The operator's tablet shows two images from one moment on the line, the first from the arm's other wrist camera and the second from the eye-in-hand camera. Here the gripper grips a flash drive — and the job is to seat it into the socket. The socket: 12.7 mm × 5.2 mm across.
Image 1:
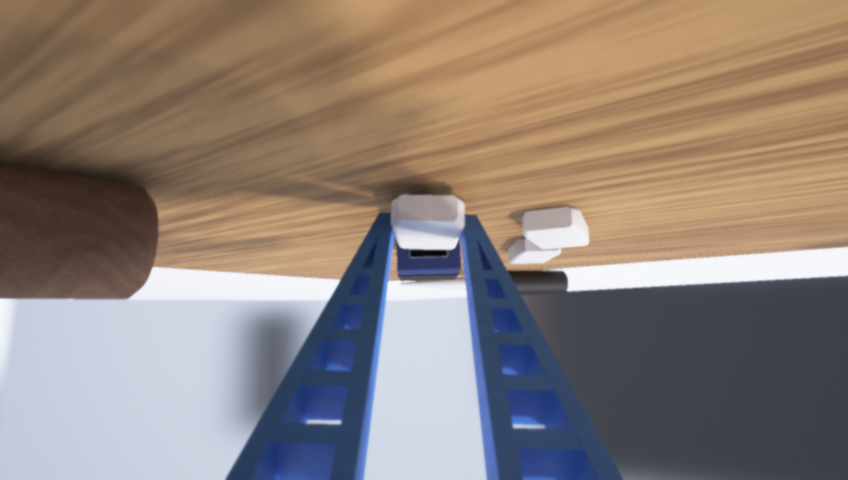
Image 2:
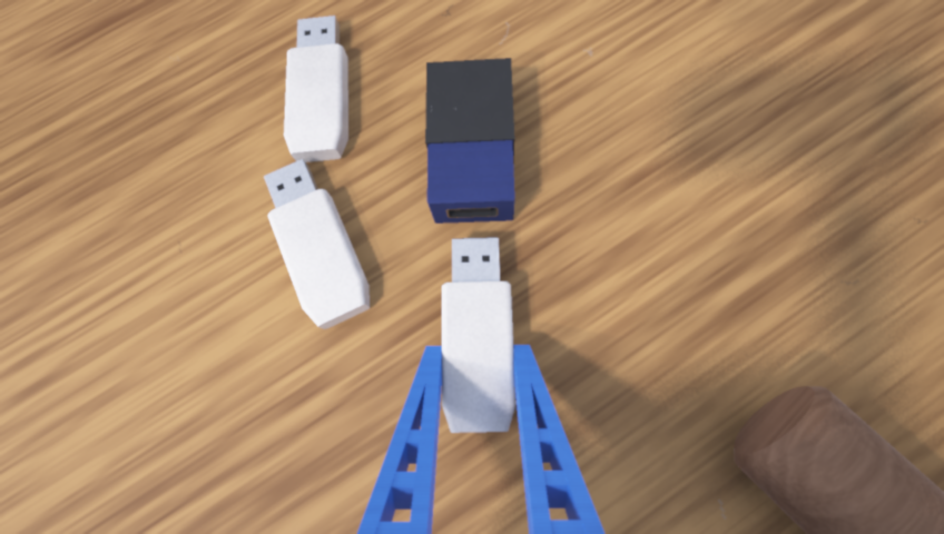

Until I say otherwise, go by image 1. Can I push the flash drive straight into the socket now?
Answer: Not yet. Turn the flash drive 2.8° counterclockwise, as seen from its rear end. Move the flash drive 0.6 mm right and 0.9 mm down in the image. Then slide it straight in.
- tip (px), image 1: (427, 243)
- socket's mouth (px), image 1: (428, 249)
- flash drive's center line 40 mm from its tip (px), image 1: (427, 215)
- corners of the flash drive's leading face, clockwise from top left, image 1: (408, 235), (445, 236), (445, 250), (408, 249)
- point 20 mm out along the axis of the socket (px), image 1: (429, 239)
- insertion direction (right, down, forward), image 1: [0.00, 0.16, 0.99]
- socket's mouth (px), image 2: (472, 212)
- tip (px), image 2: (475, 240)
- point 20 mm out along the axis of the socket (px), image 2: (473, 286)
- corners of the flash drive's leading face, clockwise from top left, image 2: (451, 238), (498, 237), (497, 242), (452, 243)
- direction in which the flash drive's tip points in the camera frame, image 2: [-0.02, -0.96, 0.27]
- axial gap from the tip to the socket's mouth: 7.5 mm
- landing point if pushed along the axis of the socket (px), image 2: (474, 213)
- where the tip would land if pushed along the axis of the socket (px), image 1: (426, 246)
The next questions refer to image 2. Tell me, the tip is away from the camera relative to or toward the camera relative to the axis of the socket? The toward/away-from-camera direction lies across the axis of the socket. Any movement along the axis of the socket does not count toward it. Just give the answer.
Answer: away
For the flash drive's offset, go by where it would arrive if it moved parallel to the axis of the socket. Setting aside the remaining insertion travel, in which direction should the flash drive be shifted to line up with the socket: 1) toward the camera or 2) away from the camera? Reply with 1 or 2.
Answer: 1
